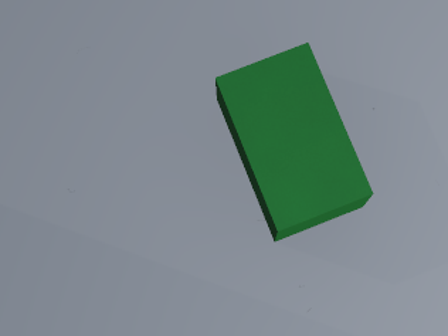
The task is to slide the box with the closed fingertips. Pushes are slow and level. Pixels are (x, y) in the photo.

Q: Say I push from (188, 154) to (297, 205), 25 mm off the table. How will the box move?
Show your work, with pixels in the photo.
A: In the photo, it goes mostly right.
The center of mass is at (291, 144). Projected to the push's height, it's at (292, 138).
The push's line passes below the center of mass.
Pushing right, below the center of mass, turns it counterclockwise.
Answer: It slides, and turns counterclockwise by about 25° (seen from above).
